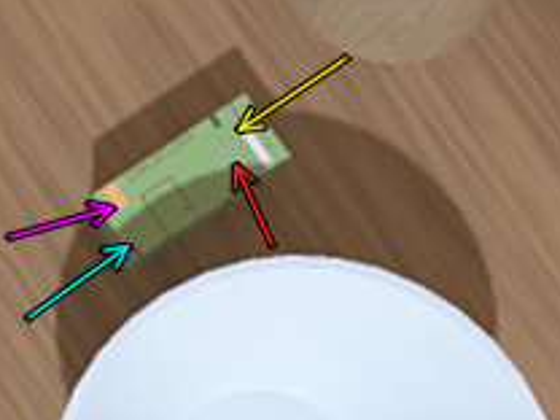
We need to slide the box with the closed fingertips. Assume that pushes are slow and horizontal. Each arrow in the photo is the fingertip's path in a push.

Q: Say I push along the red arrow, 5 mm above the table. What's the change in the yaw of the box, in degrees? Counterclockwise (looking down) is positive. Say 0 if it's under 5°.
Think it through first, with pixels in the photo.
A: The push goes from (272, 245) to (236, 165).
In the photo, it goes mostly up.
The center of mass is at (185, 185). Projected to the push's height, it's at (182, 191).
The push's line passes right of the center of mass.
Pushing up, right of the center of mass, turns it counterclockwise.
Answer: 22
